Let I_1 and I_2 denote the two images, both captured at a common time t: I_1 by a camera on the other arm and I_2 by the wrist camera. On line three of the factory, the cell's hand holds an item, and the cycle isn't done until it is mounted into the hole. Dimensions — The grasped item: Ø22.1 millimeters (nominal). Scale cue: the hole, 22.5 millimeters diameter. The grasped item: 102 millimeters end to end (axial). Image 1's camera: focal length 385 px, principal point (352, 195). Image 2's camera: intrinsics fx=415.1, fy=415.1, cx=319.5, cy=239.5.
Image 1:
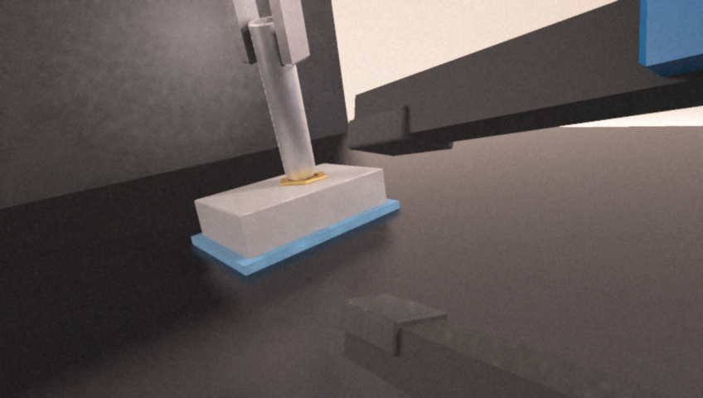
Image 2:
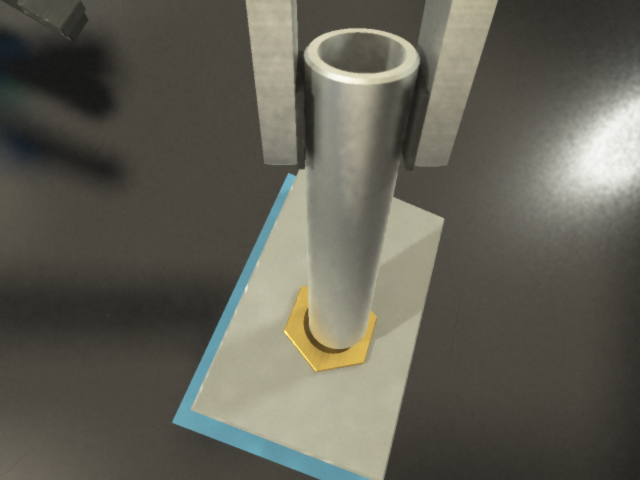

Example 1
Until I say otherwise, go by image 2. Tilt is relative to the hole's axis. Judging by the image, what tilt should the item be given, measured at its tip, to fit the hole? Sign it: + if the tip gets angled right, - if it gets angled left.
-11°
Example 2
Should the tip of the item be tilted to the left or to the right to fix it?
The tip should be tilted to the left.
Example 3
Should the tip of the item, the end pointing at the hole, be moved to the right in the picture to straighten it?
No
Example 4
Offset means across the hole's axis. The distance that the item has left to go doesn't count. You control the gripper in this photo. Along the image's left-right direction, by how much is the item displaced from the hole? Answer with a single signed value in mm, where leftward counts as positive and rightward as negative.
-1.3 mm
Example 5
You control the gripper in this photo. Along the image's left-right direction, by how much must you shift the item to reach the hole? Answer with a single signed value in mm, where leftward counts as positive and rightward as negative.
+1.3 mm
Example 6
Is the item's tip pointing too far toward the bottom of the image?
Yes
